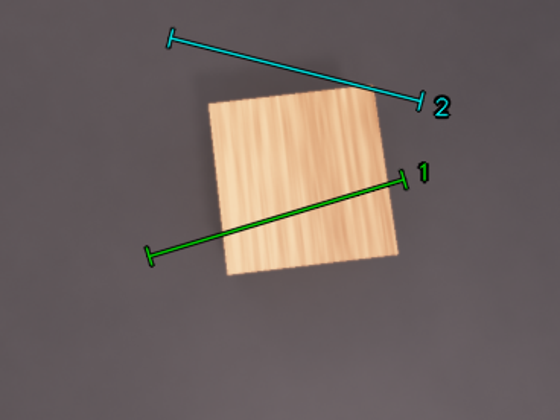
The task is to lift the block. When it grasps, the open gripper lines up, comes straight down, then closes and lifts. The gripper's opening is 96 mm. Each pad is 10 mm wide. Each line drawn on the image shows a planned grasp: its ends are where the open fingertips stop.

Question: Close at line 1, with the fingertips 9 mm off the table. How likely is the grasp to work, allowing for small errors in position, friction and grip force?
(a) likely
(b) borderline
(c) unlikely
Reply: a
